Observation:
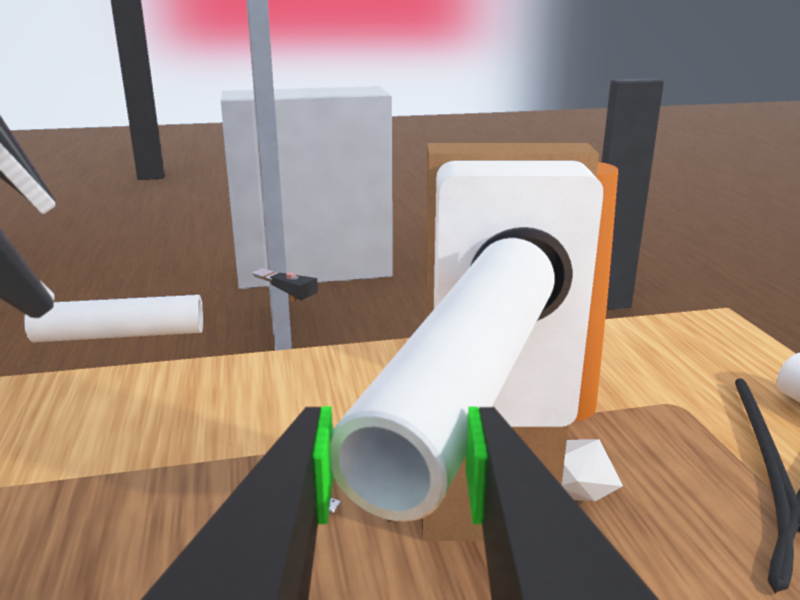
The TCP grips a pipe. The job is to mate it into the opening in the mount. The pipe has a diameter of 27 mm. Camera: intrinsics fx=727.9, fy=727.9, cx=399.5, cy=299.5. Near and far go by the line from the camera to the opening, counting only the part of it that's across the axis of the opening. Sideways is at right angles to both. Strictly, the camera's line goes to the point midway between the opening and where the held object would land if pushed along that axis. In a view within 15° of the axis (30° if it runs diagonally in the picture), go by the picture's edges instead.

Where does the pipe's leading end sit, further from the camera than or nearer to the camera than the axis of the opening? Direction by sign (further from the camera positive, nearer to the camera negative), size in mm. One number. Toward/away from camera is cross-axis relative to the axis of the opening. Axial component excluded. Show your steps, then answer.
Tip at [514, 276], opening at [521, 278]
Gap along the axis ≈ 5.1 mm
Pushed straight in, it lands at [512, 270]
Its miss has a component of 10.2 px nearer to the camera
Scale that way ≈ 2.63 px/mm
Offset = 10.2 / 2.63 = 3.9 mm
Final answer: -3.9
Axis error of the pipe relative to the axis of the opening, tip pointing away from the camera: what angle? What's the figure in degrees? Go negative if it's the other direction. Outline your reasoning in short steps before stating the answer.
Tip at [514, 276]
50 mm back along its center line: [472, 338]
If it were straight, that would be at [539, 344]
The difference has a component of 23.4 px nearer to the camera
At about 3.16 px/mm, that's 23.4 / 3.16 = 7.4 mm
Its back end leans asin(7.4 / 50) = 9° that way, so its tip points further from the camera
Final answer: 9
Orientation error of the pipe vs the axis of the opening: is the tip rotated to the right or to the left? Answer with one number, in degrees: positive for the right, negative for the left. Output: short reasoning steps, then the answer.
Tip at [514, 276]
50 mm back along its center line: [472, 338]
If it were straight, that would be at [539, 344]
The difference has a component of 60.7 px to the left
At about 3.59 px/mm, that's 60.7 / 3.59 = 16.9 mm
Its back end leans asin(16.9 / 50) = 20° that way, so its tip points to the right
Final answer: 20
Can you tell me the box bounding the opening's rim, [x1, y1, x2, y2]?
[477, 237, 564, 317]
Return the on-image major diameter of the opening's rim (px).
88 px
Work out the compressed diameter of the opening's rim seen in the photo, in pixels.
79 px
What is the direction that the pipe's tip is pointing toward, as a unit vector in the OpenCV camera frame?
[0.37, -0.38, 0.85]
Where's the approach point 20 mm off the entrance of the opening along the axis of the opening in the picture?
[530, 301]
